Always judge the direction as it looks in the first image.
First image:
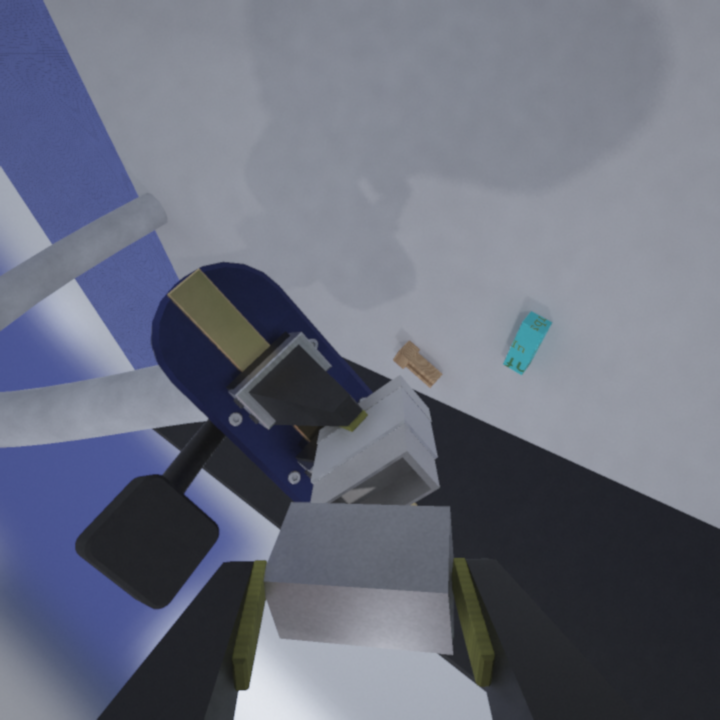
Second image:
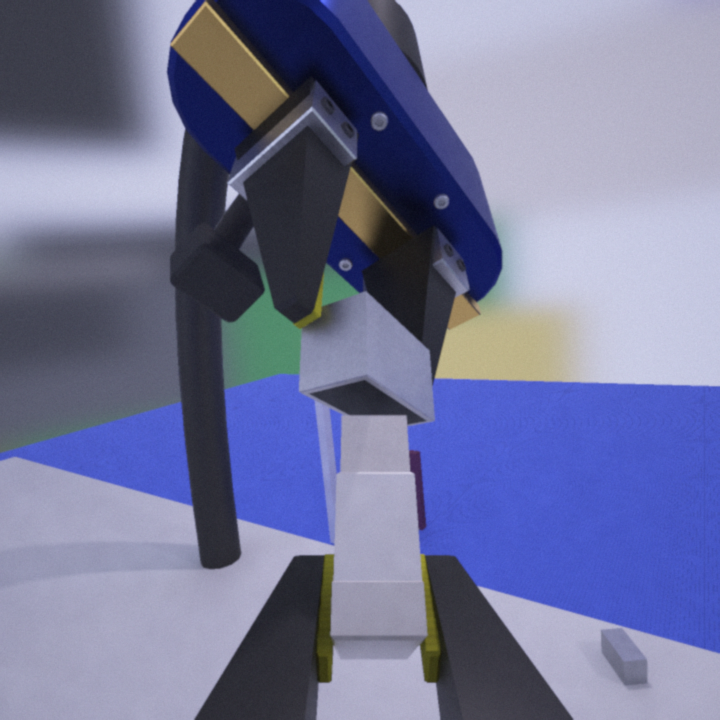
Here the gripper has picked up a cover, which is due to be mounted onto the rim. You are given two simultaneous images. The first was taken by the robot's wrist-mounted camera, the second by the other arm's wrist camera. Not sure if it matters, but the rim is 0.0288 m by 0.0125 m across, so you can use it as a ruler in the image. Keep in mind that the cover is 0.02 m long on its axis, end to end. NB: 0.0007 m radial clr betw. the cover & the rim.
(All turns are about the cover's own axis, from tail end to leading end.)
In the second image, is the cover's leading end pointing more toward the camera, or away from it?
toward
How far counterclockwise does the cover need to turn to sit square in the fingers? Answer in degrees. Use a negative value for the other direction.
-9
